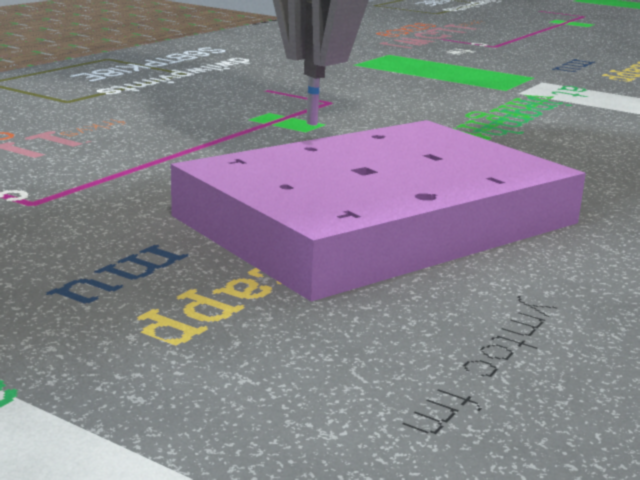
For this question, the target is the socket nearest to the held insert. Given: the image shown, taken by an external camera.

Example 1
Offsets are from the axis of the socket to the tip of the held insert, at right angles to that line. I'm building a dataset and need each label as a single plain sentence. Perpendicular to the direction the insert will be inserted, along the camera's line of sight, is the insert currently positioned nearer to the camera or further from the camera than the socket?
It is positioned further from the camera.
